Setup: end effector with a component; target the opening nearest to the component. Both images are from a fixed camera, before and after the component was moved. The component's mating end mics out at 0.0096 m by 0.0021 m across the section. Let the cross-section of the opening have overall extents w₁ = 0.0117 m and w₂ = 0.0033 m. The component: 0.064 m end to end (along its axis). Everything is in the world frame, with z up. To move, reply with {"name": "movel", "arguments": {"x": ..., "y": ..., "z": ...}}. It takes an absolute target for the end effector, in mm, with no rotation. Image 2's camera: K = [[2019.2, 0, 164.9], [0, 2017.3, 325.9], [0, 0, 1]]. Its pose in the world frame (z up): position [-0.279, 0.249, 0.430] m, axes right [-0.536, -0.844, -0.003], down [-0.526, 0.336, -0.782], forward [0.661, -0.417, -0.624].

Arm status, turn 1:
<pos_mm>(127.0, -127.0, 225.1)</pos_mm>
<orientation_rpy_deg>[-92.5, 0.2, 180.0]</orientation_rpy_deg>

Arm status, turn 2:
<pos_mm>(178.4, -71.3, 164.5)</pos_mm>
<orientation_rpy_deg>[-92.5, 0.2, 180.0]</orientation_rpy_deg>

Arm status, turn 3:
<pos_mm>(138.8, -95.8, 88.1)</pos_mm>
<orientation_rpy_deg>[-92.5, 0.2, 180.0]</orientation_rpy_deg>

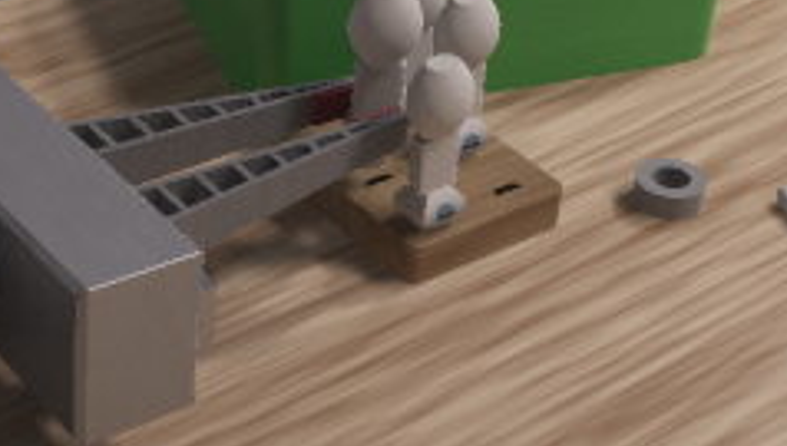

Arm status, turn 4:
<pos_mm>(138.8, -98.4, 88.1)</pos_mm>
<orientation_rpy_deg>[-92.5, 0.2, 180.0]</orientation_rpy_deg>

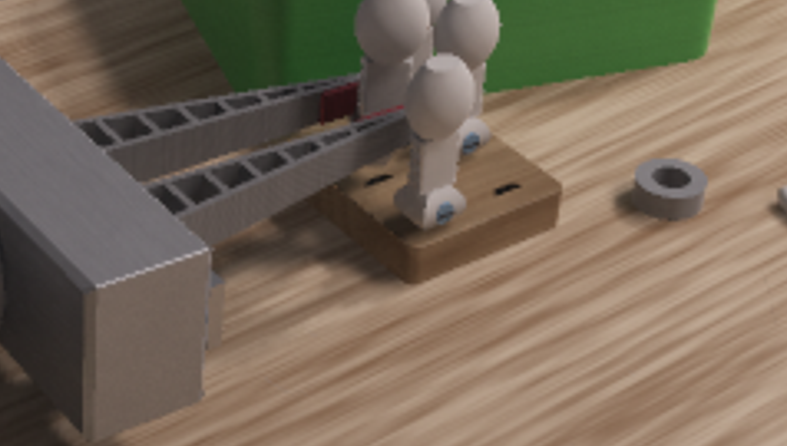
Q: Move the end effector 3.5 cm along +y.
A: {"name": "movel", "arguments": {"x": 138.8, "y": -63.4, "z": 88.1}}
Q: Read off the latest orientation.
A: [-92.5, 0.2, 180.0]
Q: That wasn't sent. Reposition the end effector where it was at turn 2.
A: {"name": "movel", "arguments": {"x": 178.4, "y": -71.3, "z": 164.5}}
